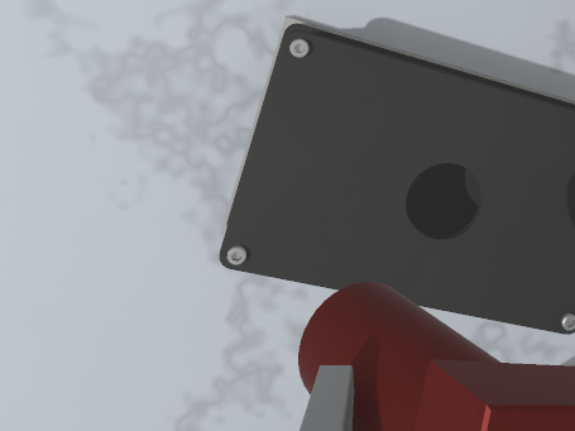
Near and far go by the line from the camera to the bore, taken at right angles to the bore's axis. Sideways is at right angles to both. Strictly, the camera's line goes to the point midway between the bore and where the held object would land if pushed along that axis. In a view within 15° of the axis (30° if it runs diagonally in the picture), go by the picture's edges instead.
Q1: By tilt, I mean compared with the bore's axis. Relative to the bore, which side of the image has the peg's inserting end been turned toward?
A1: Left

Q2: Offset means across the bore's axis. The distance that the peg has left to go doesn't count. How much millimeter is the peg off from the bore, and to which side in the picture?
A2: 36.4 mm to the left
